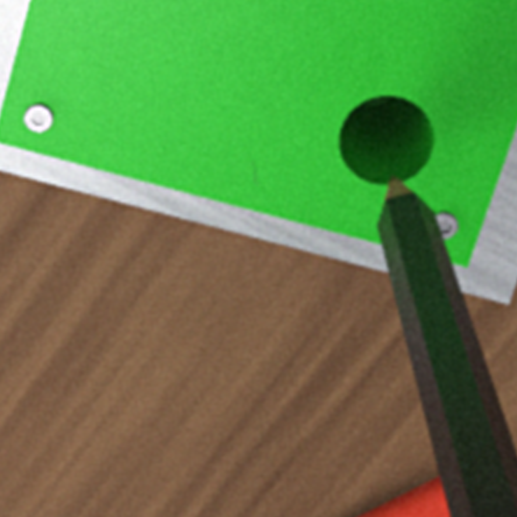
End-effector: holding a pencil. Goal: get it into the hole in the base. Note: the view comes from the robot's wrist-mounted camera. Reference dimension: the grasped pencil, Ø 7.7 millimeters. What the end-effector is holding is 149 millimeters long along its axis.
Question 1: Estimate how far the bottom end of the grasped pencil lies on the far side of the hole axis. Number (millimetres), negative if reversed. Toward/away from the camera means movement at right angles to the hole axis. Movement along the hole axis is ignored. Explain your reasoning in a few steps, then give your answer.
Leading end at [393, 178], hole at [386, 140]
Gap along the axis ≈ 7.8 mm
Pushed straight in, it lands at [388, 158]
Its miss has a component of 17.9 px farther from the camera
Scale that way ≈ 6.64 px/mm
Offset = 17.9 / 6.64 = 2.7 mm
So: 2.7
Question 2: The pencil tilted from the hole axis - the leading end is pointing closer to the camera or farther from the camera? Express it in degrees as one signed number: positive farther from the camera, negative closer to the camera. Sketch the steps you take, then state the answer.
If it were straight, the pencil would be seen about 22° from end-on
It's seen about 21° from end-on
Its tail end leans 22 - 21 = 1° closer to the camera, so its leading end points farther from the camera
So: 1
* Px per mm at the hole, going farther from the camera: 6.7
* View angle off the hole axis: 20 degrees
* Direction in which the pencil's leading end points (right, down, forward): [-0.01, -0.27, 0.96]
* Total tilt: 1 degree
